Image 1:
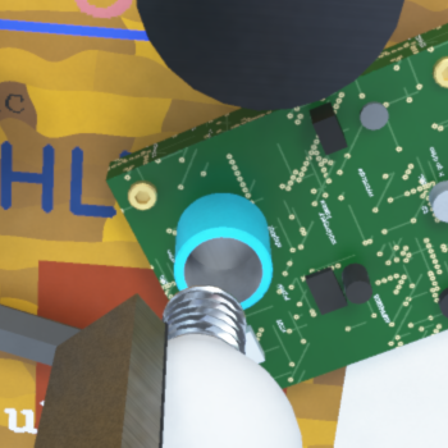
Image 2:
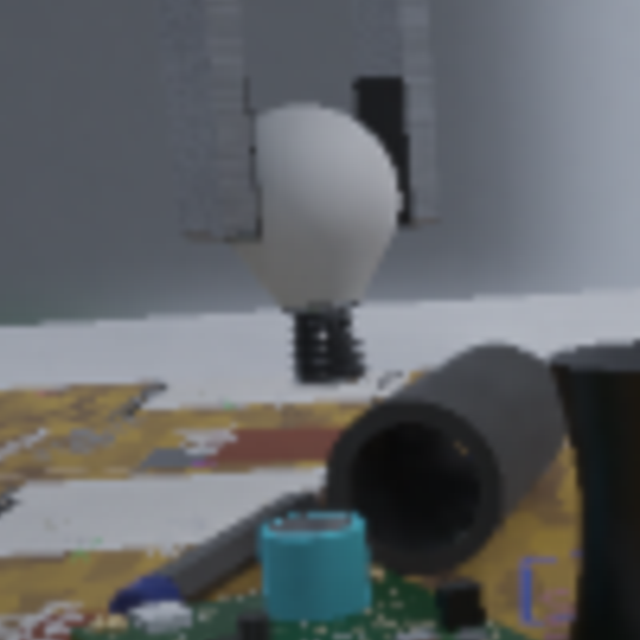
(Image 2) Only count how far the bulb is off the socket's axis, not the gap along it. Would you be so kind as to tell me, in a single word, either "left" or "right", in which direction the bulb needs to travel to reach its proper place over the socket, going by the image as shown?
left

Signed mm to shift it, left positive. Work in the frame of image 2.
5.3 mm

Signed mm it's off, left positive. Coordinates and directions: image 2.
-5.3 mm

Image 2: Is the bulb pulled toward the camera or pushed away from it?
pushed

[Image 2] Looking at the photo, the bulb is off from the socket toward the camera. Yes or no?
No

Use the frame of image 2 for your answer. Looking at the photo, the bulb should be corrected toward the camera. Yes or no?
Yes

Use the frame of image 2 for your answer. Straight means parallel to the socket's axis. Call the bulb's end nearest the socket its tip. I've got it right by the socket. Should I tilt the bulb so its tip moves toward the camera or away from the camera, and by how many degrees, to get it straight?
Tip away from the camera, 4°

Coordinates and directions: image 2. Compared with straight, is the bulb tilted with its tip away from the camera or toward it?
It's tilted with its tip toward the camera.

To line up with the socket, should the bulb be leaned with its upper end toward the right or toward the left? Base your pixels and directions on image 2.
Its upper end should be leaned toward the right.
